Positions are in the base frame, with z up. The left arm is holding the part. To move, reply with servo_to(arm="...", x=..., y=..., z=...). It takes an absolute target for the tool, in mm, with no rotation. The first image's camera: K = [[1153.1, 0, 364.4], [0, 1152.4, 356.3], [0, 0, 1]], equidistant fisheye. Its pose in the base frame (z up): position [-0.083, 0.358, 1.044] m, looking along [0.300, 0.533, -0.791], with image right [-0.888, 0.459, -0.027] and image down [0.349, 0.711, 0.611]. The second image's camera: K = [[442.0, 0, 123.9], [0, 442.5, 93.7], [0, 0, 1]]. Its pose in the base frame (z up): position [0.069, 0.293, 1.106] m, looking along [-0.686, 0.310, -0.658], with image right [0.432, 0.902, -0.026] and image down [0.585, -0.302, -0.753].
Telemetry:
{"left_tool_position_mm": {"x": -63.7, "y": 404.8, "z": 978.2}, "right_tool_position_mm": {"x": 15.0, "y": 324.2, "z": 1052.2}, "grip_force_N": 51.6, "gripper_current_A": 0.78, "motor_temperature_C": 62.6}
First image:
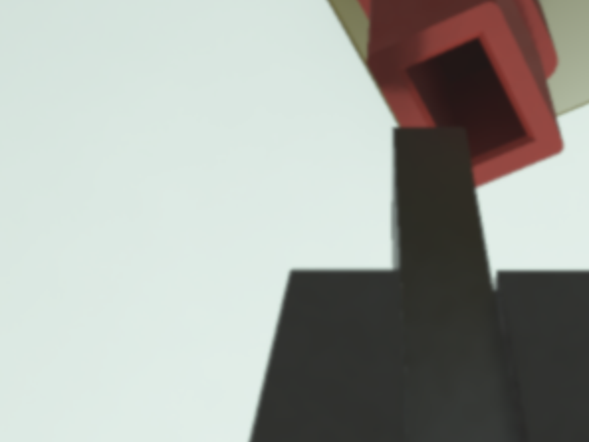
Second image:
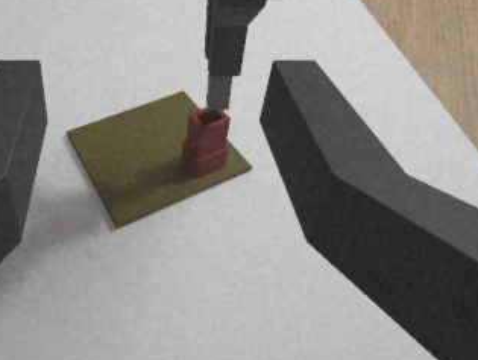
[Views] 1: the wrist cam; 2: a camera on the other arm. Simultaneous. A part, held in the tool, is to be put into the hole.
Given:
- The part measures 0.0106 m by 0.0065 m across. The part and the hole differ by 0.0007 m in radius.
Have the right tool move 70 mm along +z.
servo_to(arm="right", x=15.0, y=324.2, z=1122.2)
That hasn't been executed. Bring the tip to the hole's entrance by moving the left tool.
servo_to(arm="left", x=-68.5, y=404.7, z=966.9)
